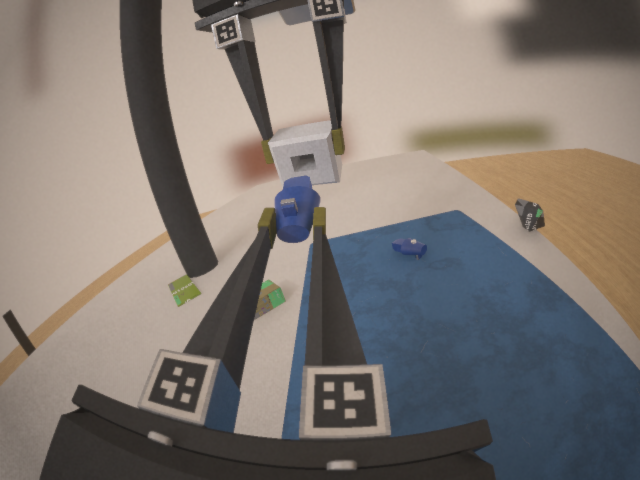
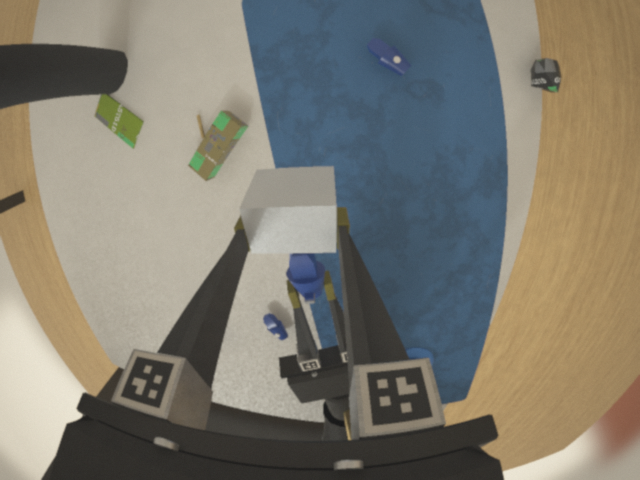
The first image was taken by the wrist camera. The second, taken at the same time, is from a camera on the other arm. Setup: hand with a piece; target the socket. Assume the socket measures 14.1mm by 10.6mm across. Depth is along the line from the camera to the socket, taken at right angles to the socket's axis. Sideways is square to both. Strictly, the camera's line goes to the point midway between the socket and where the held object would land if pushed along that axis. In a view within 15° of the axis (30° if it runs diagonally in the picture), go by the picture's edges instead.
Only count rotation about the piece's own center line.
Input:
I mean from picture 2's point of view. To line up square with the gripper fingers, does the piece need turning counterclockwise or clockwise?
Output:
counterclockwise
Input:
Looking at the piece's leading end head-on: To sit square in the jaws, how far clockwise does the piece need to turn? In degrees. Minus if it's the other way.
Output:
-9.4
